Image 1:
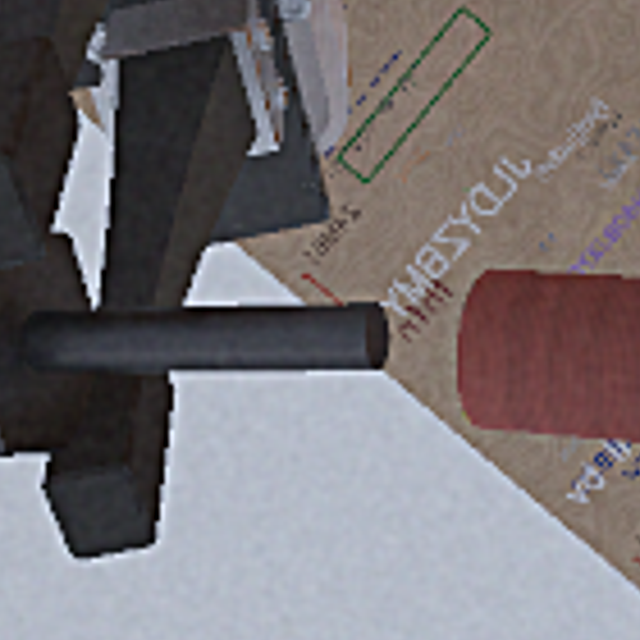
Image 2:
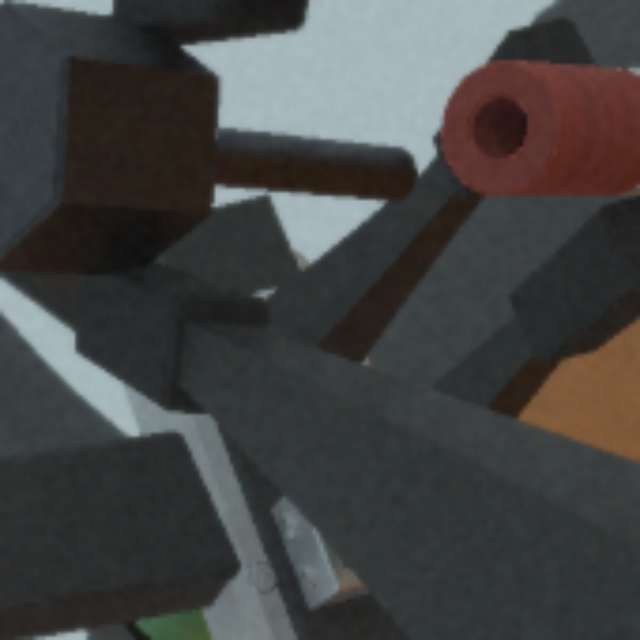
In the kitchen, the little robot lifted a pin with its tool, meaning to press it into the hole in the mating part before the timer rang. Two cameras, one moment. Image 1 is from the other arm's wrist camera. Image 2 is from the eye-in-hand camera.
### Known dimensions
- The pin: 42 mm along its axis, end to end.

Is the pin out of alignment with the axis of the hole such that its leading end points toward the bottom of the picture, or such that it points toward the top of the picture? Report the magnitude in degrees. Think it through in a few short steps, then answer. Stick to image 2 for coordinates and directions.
Leading end at x=395, y=174
30 mm back along its center line: x=125, y=147
If it were straight, that would be at x=136, y=171
The difference has a component of 23.2 px toward the top of the picture
At about 12.8 px/mm, that's 23.2 / 12.8 = 1.8 mm
Its back end leans asin(1.8 / 30) = 3° that way, so its leading end points toward the bottom of the picture
So: Down, 3°
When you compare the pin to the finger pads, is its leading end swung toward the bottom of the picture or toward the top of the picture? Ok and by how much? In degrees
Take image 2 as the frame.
0°
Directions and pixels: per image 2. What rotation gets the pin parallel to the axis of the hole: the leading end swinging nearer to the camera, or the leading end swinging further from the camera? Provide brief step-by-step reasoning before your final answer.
If it were straight, the pin would be seen about 39° from end-on
It's seen about 42° from end-on
Its back end leans 42 - 39 = 3° further from the camera, so its leading end points nearer to the camera
So: Further
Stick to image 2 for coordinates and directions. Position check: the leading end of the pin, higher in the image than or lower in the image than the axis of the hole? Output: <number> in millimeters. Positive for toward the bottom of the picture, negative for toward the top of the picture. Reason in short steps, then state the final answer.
Leading end at x=395, y=174, hole at x=496, y=128
Gap along the axis ≈ 5.4 mm
Pushed straight in, it lands at x=434, y=174
Its miss has a component of 48.1 px toward the bottom of the picture
Scale that way ≈ 11.28 px/mm
Offset = 48.1 / 11.28 = 4.3 mm
So: 4.3
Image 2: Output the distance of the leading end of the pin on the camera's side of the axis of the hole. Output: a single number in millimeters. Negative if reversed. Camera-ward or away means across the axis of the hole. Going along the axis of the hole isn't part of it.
-6.0
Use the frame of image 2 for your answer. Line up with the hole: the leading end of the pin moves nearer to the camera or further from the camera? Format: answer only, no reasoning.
Nearer
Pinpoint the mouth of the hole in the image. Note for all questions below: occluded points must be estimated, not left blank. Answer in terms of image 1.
x=481, y=348
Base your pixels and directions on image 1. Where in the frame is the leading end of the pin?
x=377, y=336
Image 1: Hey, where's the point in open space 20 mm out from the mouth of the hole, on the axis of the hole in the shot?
x=240, y=331
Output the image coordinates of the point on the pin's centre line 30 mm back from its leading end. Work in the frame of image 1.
x=17, y=341
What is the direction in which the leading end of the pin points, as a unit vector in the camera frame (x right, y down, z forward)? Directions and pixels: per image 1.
[0.94, 0.01, -0.35]
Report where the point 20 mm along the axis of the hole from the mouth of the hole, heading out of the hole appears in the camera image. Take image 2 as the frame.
x=337, y=122
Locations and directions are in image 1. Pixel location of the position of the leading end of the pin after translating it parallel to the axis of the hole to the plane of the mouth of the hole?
x=448, y=341
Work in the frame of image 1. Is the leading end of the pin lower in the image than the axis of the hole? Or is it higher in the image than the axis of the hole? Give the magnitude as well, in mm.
Higher, 0.3 mm
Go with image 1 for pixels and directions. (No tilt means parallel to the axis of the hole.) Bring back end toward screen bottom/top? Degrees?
Toward screen top, 4°
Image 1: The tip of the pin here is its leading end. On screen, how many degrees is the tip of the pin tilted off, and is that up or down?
4°, up
